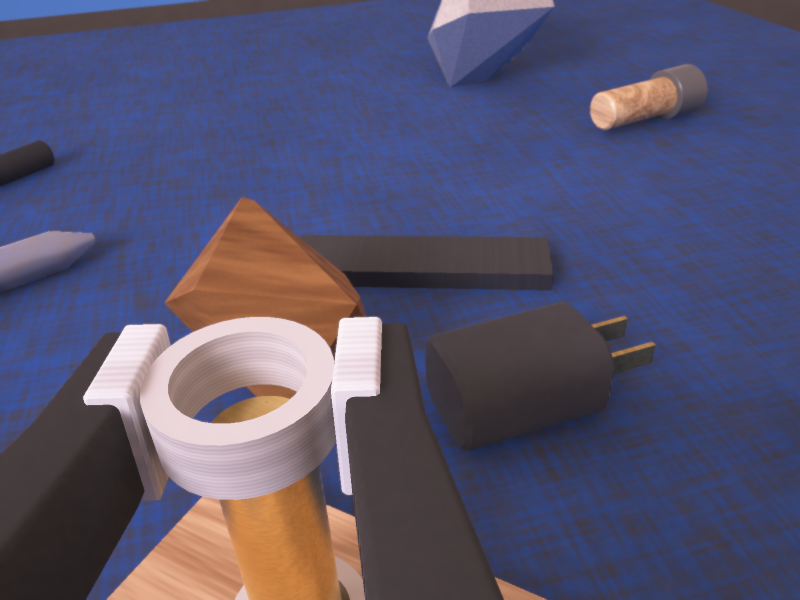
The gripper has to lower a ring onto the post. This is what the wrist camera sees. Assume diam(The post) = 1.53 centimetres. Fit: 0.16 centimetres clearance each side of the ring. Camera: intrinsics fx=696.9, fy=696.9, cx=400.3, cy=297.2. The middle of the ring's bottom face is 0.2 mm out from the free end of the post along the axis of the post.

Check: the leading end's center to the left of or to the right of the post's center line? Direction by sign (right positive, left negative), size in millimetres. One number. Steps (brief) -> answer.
Leading end at (251,428), post at (258,433)
Gap along the axis ≈ 0.2 mm
Pushed straight on, it lands at (251,429)
Its miss has a component of 6.1 px left
Scale that way ≈ 7.28 px/mm
Offset = 6.1 / 7.28 = 0.8 mm
So: -0.8
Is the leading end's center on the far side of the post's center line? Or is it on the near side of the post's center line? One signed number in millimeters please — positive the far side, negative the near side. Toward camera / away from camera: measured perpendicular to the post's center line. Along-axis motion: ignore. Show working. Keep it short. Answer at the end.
Leading end at (251,428), post at (258,433)
Gap along the axis ≈ 0.2 mm
Pushed straight on, it lands at (251,429)
Its miss has a component of 5.6 px to the far side
Scale that way ≈ 4.93 px/mm
Offset = 5.6 / 4.93 = 1.1 mm
So: 1.1
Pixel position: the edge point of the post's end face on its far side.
(250,398)
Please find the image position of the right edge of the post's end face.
(311,418)
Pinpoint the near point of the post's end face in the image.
(268,472)
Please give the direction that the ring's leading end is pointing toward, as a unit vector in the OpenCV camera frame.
[0.04, 0.82, 0.57]
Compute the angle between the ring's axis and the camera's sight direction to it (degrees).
46 degrees
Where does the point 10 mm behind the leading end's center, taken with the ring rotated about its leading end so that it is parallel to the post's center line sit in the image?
(238,375)
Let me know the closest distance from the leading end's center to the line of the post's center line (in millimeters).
1.4 mm
